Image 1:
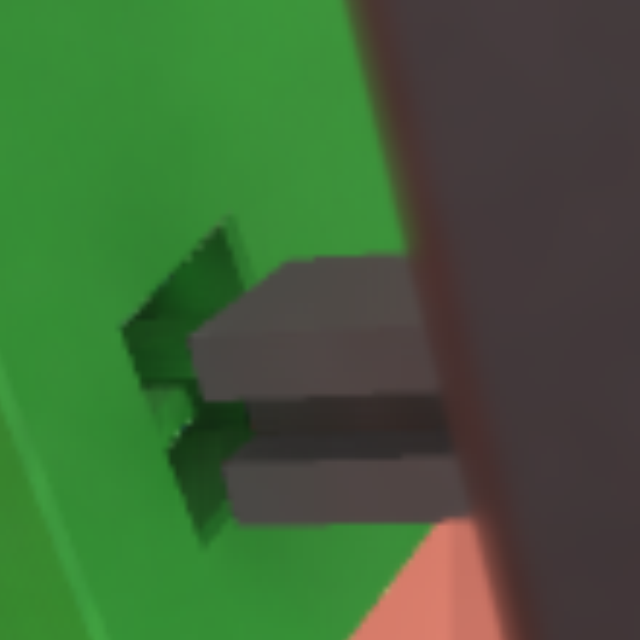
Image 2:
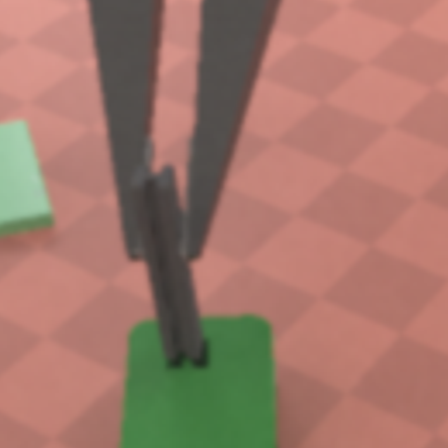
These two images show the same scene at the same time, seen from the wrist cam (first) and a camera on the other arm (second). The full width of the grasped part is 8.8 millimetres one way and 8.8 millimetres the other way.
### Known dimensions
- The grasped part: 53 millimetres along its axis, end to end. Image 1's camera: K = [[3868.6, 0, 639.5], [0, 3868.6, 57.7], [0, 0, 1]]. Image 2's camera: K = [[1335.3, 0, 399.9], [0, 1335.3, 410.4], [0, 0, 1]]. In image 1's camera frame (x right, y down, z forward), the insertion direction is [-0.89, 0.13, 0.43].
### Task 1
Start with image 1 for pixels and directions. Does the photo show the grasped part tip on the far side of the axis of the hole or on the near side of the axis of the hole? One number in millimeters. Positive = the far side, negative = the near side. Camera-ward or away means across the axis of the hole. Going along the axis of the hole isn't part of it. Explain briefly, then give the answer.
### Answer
Image 1: tip at [255, 391], hole at [217, 377]
Image 2: tip at [184, 348], hole at [187, 353]
Let g be the gap along the axis, d the offset away from image 1's camera, and s the offset downward in image 1
s ≈ 0.8 mm
In image 1 it looks 1.6 mm out along the axis: 0.85 g + 0.53 d = 1.6
In image 2 it looks 1.5 mm out along the axis: 0.72 g - 0.58 d + 0.38 s = 1.5
Solving: g = 1.8 mm, d = 0.2 mm
Final answer: +0.2
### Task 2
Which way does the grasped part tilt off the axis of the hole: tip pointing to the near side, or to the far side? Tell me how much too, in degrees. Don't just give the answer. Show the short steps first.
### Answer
If it were straight, the grasped part would be seen about 58° from end-on
It's seen about 57° from end-on
Its back end leans 58 - 57 = 1° to the near side, so its tip points to the far side
Final answer: Far side, 1 degree
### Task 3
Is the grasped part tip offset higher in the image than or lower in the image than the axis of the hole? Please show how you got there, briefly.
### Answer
Tip at [255, 391], hole at [217, 377]
Gap along the axis ≈ 1.8 mm
Pushed straight in, it lands at [221, 395]
Its miss has a component of 17.9 px toward the bottom of the picture
Scale that way ≈ 22.96 px/mm
Offset = 17.9 / 22.96 = 0.8 mm
Final answer: Lower
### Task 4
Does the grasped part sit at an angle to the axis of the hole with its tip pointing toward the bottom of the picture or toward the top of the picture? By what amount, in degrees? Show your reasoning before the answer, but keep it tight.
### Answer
Tip at [255, 391]
10 mm back along its center line: [454, 382]
If it were straight, that would be at [456, 370]
The difference has a component of 12.4 px toward the bottom of the picture
At about 23.68 px/mm, that's 12.4 / 23.68 = 0.5 mm
Its back end leans asin(0.5 / 10) = 3° that way, so its tip points toward the top of the picture
Final answer: Up, 3 degrees
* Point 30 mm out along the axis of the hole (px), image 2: [175, 263]
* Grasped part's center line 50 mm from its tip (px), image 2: [154, 184]
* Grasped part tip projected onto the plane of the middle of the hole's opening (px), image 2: [184, 353]
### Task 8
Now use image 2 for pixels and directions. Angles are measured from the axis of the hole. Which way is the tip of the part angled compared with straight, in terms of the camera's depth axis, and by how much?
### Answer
Toward the camera, 3°
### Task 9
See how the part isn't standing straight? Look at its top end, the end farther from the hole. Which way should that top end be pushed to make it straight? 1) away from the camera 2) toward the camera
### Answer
2
